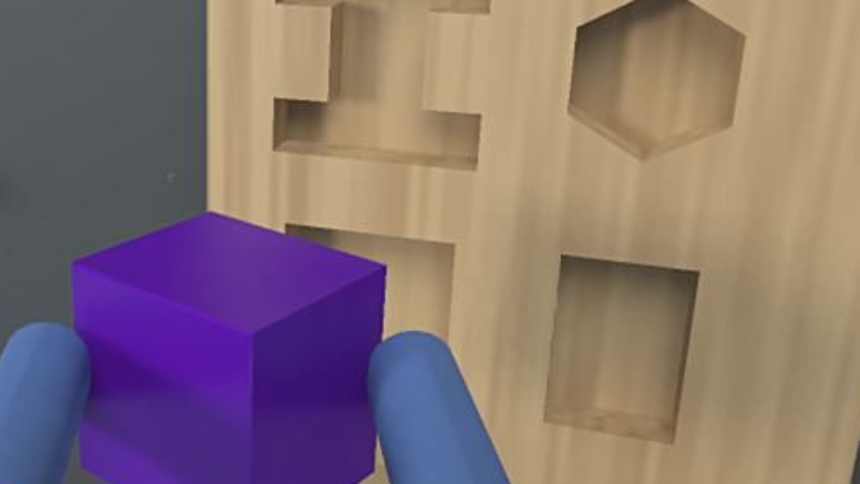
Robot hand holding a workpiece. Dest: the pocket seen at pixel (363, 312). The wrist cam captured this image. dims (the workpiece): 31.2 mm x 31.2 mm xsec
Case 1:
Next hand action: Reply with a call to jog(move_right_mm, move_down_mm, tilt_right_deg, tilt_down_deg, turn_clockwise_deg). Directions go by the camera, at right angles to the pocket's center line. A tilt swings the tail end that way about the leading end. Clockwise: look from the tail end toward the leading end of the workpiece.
jog(-0.2, 17.8, 22, -1, -1)
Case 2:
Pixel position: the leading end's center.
[291, 336]
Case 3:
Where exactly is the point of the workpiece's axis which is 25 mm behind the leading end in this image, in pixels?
[170, 400]
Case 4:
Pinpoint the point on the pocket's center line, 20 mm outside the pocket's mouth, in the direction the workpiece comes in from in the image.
[338, 356]
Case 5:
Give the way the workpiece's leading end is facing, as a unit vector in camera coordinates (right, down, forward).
[0.67, -0.23, 0.70]
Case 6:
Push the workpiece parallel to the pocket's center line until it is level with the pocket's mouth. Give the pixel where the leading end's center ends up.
[368, 226]
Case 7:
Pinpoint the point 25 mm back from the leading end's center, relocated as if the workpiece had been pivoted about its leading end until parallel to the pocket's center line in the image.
[234, 418]
